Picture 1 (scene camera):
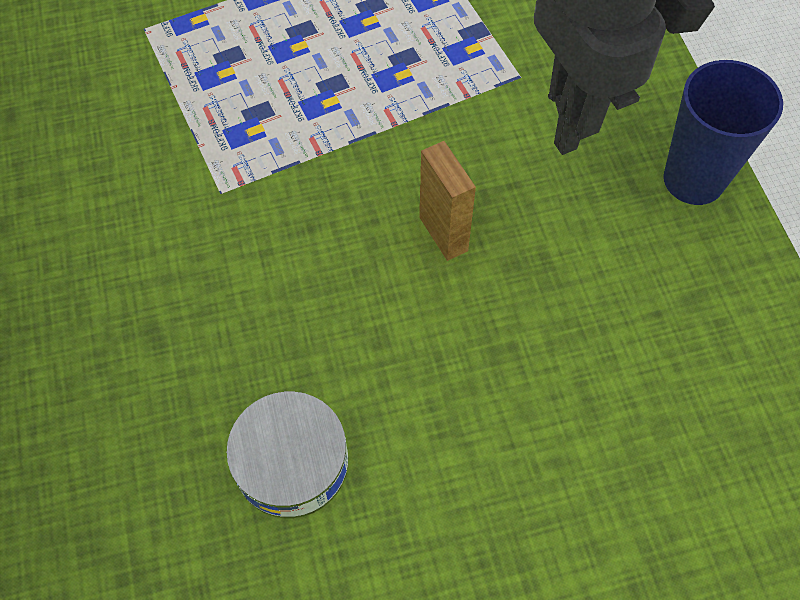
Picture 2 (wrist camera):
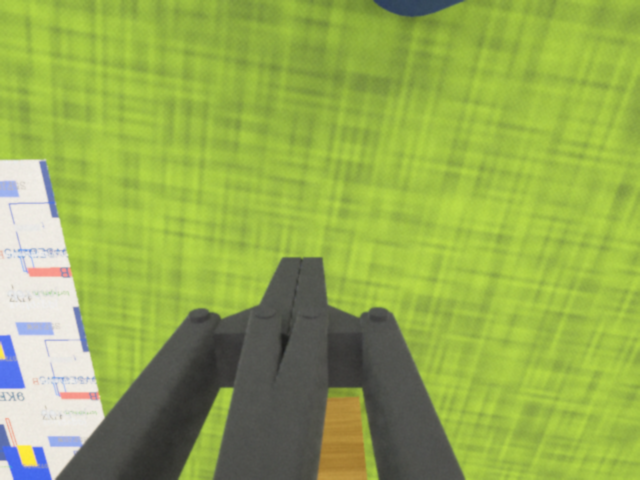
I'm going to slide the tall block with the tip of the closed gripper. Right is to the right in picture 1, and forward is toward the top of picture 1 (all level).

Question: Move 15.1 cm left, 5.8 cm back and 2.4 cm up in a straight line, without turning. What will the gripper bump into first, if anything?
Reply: The tall block
